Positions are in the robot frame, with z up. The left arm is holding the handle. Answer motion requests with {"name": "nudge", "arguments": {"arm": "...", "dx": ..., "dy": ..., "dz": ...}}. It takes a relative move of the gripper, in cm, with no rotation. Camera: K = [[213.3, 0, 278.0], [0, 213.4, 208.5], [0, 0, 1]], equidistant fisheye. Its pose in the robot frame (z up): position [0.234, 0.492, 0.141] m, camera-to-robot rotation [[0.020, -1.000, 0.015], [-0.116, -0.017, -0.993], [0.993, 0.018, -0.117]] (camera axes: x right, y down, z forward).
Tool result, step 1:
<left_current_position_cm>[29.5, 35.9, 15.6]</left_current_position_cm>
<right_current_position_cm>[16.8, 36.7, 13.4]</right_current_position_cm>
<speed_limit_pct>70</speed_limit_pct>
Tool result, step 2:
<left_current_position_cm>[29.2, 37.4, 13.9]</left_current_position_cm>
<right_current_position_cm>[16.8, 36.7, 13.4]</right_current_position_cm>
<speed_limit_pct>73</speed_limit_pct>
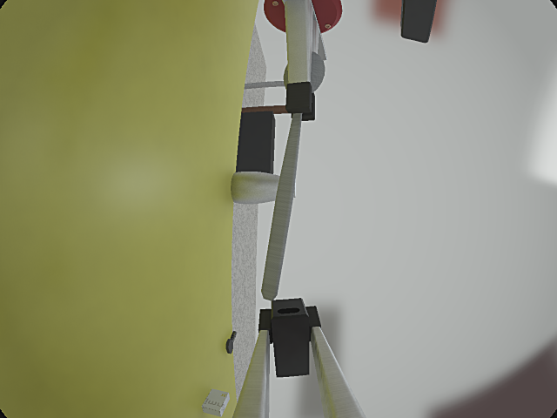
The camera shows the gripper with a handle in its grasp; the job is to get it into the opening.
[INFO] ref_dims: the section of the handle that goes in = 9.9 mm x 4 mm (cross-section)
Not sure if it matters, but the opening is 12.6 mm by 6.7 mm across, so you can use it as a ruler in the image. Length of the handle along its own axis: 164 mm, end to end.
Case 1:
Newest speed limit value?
73%
